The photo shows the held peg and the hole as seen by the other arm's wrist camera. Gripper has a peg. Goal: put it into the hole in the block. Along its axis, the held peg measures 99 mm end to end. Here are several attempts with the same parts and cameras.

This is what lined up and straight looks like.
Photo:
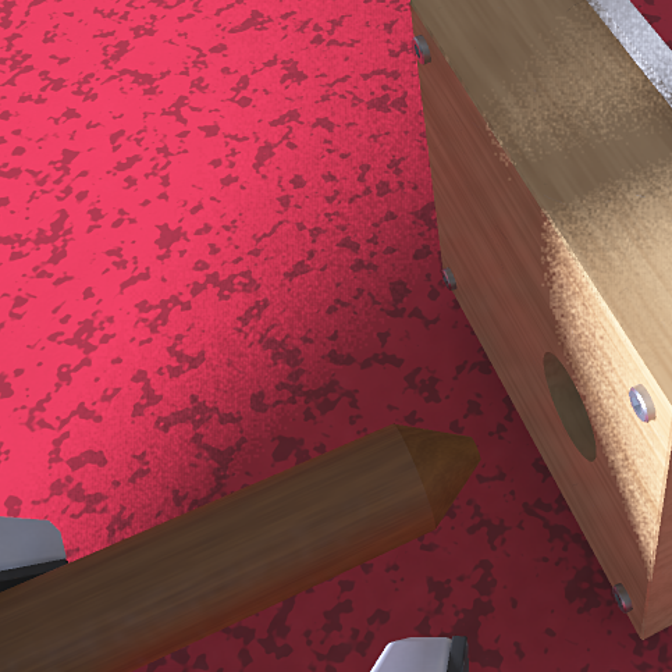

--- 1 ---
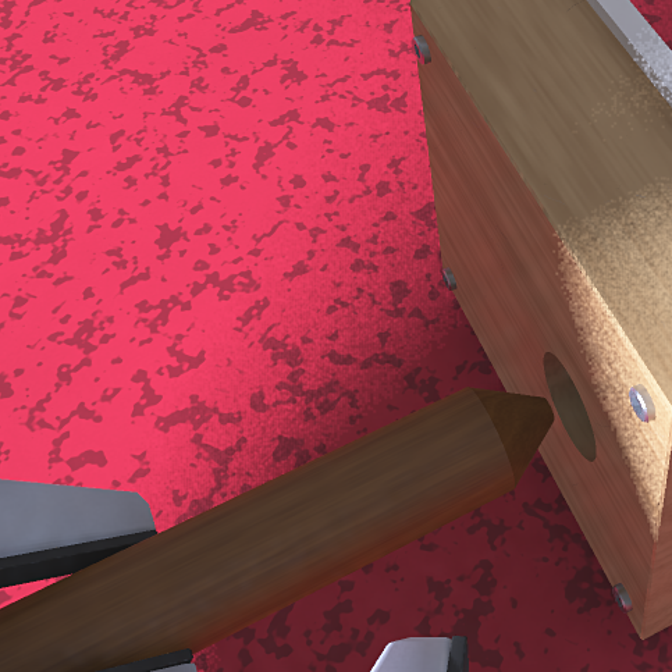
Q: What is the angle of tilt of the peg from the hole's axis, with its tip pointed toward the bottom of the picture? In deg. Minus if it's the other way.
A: -2

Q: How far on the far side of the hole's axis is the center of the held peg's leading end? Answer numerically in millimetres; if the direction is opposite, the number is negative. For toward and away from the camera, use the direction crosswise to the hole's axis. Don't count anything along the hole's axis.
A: -2.5

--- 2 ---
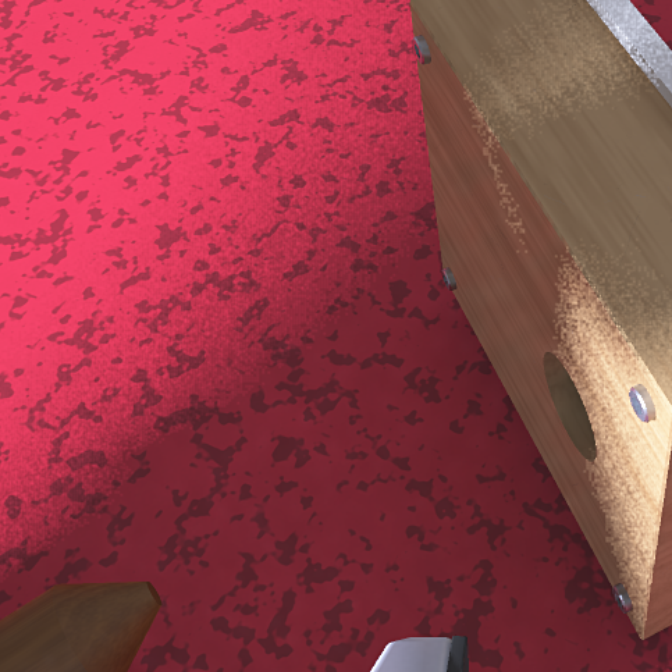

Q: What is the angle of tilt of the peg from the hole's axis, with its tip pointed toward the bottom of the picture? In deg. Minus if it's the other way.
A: -10

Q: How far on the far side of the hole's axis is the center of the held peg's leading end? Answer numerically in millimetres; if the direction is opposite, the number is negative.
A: 2.0

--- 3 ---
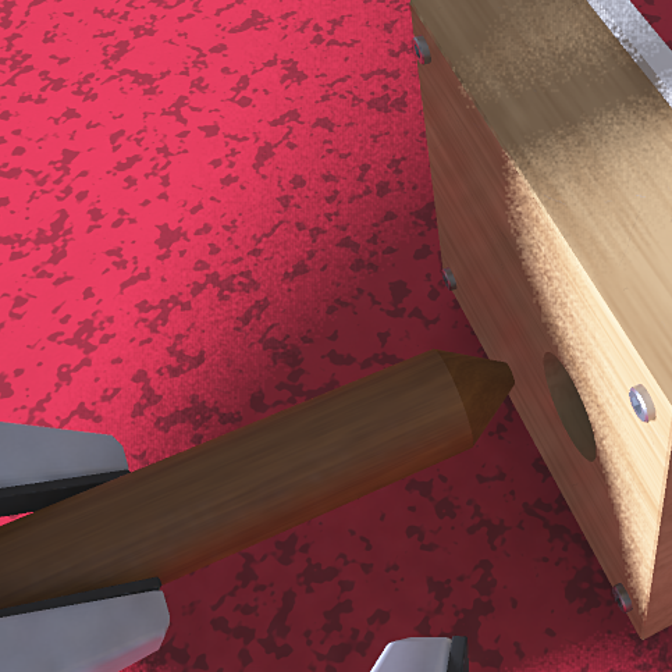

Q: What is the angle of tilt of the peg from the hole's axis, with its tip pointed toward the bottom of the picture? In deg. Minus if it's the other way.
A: 0

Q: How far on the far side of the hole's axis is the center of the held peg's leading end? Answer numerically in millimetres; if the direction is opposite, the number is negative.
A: 6.1

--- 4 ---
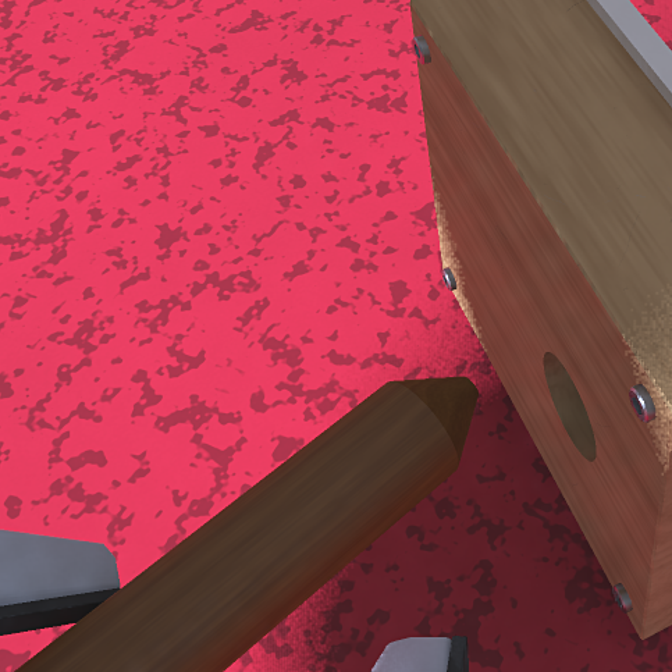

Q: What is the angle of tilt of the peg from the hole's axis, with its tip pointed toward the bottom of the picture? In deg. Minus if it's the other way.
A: -15

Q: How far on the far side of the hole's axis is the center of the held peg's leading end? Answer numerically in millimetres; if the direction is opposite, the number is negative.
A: 0.5

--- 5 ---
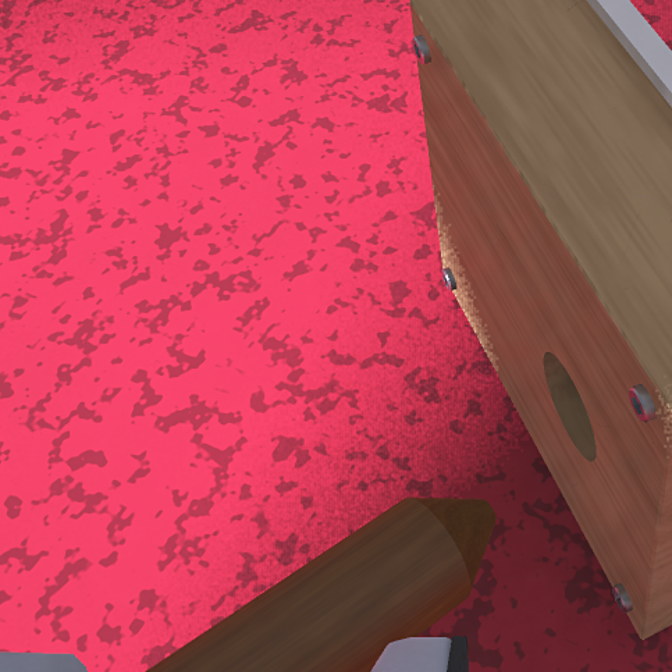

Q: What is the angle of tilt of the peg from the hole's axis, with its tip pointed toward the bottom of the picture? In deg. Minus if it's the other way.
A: -9

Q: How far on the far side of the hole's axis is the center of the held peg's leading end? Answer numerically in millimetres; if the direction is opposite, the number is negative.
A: -0.8

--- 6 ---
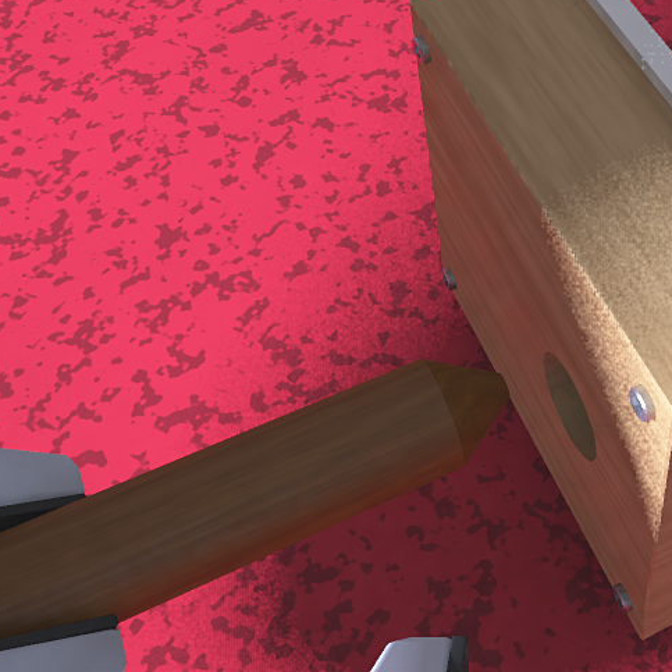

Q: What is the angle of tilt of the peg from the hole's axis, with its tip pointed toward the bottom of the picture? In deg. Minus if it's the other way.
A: 0

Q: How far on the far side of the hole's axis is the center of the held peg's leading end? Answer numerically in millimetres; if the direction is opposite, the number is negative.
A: -8.2

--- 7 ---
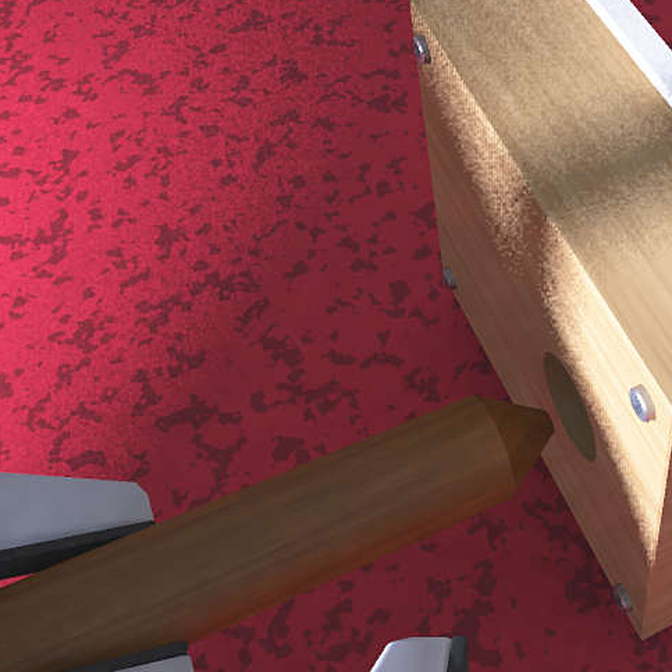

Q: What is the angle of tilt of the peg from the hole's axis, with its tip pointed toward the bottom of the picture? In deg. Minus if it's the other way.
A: 1

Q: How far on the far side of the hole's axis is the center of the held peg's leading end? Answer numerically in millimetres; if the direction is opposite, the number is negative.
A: 1.6
